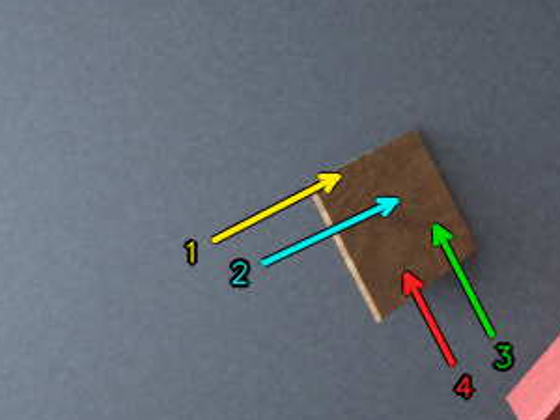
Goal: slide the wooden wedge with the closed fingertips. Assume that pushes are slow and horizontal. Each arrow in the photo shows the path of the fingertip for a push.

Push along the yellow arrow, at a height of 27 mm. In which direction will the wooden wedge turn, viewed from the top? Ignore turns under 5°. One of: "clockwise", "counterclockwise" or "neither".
clockwise
